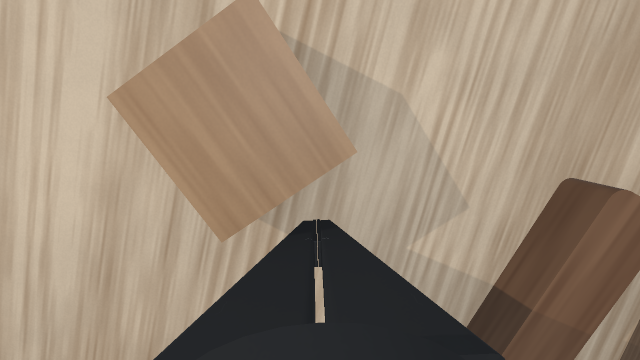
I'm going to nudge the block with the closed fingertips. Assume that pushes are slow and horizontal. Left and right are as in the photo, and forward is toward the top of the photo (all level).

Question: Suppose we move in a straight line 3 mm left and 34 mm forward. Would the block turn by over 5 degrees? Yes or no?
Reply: Yes

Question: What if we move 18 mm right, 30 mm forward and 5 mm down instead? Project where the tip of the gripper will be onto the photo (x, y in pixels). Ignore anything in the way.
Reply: [363, 150]

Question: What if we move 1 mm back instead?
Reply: [316, 233]

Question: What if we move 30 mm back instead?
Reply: [317, 300]

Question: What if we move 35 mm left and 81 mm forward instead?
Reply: [212, 0]
